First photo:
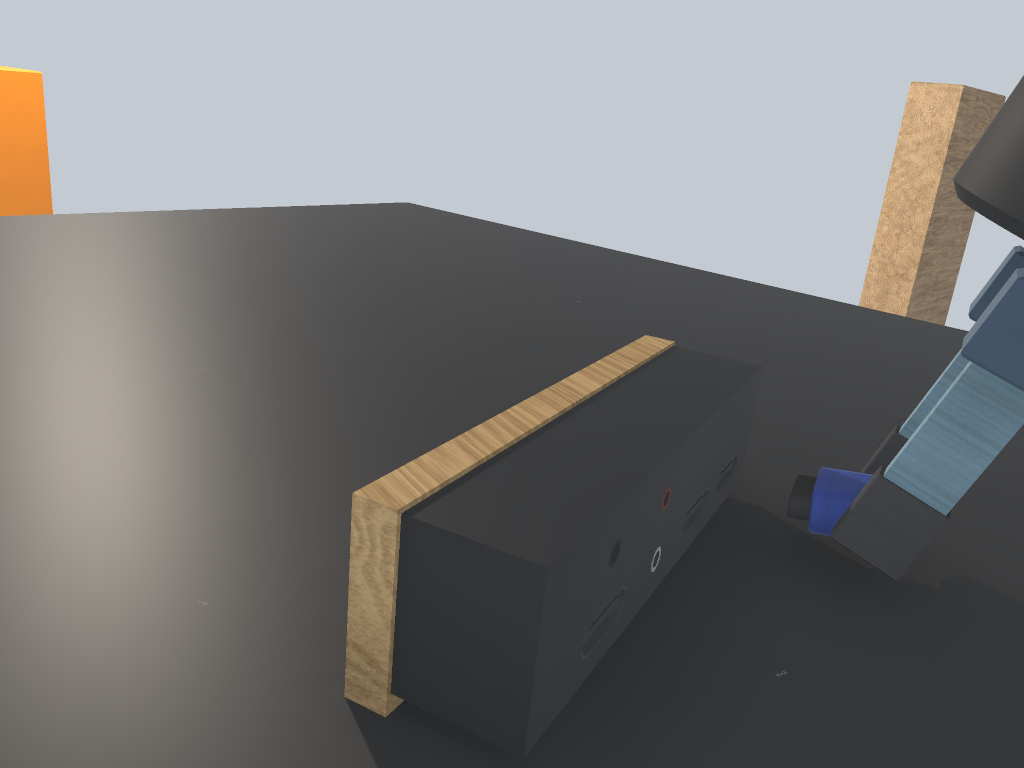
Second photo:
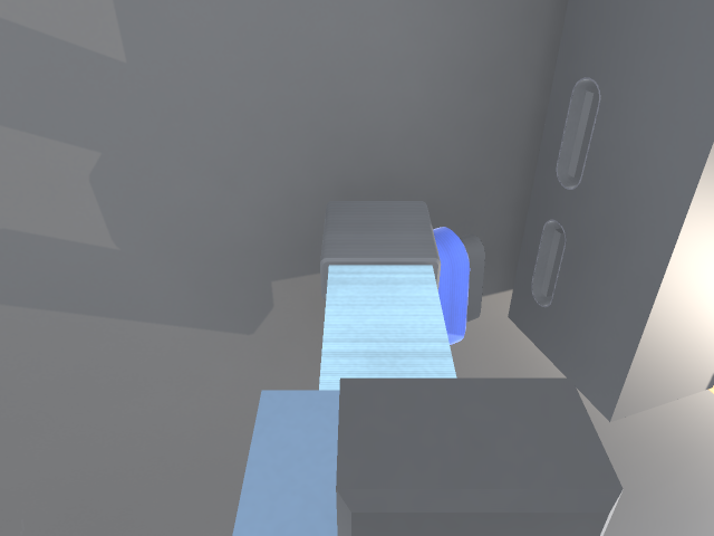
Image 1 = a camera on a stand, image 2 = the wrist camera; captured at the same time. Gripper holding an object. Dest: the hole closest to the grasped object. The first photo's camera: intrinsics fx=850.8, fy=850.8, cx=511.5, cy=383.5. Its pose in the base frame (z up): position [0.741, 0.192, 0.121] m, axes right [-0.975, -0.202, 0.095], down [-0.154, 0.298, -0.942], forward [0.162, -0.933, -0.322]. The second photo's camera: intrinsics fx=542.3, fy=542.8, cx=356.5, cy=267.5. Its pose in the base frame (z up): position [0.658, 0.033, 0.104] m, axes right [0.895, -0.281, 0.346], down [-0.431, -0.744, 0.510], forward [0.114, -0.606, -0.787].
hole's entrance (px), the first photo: (726, 474)
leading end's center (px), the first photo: (793, 495)
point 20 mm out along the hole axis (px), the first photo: (792, 492)
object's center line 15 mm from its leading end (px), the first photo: (846, 503)
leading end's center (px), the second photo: (474, 277)
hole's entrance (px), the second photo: (547, 264)
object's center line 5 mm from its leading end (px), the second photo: (455, 284)
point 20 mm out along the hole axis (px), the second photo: (475, 281)
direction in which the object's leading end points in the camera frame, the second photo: [0.90, -0.30, 0.33]
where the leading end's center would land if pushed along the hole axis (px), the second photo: (548, 260)
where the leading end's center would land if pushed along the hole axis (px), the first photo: (725, 475)
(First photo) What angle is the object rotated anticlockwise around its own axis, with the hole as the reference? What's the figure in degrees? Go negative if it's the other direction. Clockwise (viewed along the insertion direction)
0
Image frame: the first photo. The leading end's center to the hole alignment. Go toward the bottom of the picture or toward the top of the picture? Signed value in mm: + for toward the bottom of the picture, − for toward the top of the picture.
-0.5
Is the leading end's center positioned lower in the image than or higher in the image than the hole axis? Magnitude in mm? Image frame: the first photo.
lower, 0.5 mm
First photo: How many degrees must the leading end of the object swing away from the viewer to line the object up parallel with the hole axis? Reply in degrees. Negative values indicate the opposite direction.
1
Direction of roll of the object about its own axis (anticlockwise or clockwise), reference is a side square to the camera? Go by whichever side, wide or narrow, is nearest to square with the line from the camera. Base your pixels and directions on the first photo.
anticlockwise
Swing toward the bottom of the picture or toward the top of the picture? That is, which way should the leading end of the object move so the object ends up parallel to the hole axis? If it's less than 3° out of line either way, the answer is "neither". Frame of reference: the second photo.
down
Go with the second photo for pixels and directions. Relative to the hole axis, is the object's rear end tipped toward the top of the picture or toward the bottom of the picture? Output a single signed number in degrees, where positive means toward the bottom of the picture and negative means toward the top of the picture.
7
